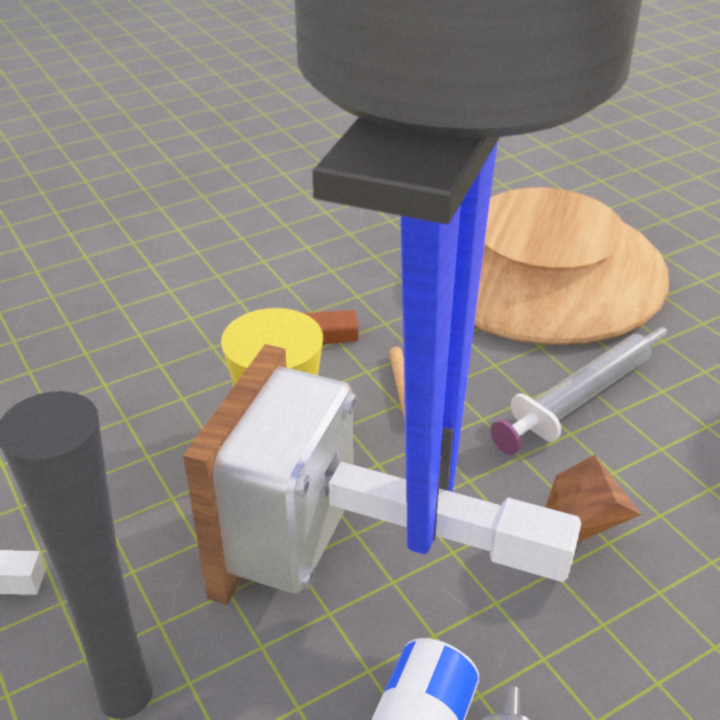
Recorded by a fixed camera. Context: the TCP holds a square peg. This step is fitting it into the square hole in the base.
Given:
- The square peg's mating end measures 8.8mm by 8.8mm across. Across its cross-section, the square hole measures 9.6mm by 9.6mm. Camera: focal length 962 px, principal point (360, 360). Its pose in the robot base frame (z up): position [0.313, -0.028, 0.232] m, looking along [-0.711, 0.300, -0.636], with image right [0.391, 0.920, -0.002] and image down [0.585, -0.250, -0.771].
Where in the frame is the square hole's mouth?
(332, 473)
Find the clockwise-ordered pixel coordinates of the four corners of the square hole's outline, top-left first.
(338, 449), (338, 473), (326, 496), (325, 472)
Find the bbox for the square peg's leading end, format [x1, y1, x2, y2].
[329, 461, 341, 504]
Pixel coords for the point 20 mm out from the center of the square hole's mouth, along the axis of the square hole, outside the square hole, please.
(399, 491)
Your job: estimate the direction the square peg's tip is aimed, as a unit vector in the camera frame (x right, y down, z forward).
[-0.93, -0.22, 0.28]
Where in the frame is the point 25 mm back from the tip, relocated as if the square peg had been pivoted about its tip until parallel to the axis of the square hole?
(420, 507)
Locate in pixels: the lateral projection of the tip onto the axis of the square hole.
(338, 474)
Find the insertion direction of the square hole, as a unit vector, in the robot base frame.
[-0.69, -0.72, 0.00]
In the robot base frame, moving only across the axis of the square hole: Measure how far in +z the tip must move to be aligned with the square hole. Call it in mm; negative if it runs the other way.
1.5
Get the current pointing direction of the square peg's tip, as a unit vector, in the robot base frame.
[-0.69, -0.72, 0.00]
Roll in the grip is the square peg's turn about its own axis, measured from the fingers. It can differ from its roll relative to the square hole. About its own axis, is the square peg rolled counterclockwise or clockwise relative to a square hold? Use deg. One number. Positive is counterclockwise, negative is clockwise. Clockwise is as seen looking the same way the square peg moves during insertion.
-0.9
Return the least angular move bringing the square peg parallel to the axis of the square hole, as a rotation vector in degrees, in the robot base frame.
[0, 0, 0]
